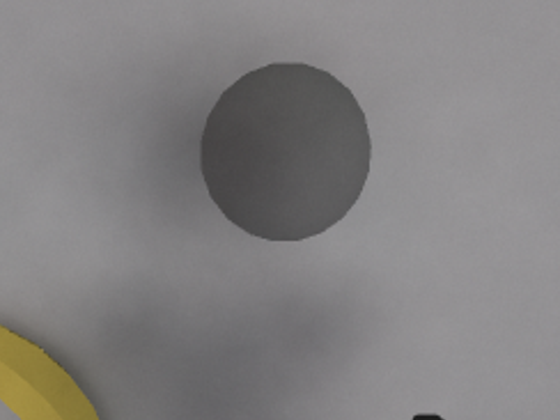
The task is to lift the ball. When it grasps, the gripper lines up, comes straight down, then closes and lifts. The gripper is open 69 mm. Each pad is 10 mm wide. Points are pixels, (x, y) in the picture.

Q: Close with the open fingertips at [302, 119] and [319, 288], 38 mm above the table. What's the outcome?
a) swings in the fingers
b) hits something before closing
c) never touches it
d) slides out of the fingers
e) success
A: b
